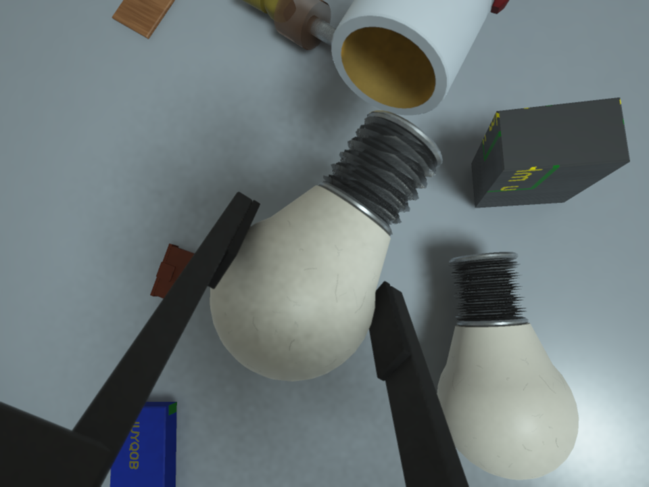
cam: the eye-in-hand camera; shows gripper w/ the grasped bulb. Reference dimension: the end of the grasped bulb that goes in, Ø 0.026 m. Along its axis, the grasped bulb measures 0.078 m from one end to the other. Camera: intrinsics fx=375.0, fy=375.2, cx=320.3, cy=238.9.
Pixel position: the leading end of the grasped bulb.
(405, 137)

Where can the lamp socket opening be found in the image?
(386, 71)

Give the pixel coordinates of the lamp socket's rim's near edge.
(402, 34)

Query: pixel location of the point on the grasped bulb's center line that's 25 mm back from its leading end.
(354, 209)

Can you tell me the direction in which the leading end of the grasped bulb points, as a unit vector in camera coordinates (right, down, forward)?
[0.58, -0.81, -0.01]

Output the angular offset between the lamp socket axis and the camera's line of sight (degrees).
52

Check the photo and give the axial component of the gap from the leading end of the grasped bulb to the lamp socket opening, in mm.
9.2

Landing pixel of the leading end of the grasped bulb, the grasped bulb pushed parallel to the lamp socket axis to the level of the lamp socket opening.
(419, 112)

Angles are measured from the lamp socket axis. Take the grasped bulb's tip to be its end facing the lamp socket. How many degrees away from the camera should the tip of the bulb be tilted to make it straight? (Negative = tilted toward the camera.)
13°

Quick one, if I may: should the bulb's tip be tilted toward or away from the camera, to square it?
Away

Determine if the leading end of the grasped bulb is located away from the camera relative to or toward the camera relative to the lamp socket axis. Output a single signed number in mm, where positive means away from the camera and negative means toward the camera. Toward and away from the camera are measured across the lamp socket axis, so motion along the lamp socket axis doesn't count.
8.5

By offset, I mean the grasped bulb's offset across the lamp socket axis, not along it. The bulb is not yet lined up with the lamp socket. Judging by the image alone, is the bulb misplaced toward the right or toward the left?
Toward the right

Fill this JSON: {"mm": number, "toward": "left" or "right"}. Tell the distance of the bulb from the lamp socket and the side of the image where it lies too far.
{"mm": 13.4, "toward": "right"}

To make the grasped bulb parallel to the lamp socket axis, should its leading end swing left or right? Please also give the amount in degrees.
7 deg left

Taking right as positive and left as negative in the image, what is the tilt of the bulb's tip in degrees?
7°
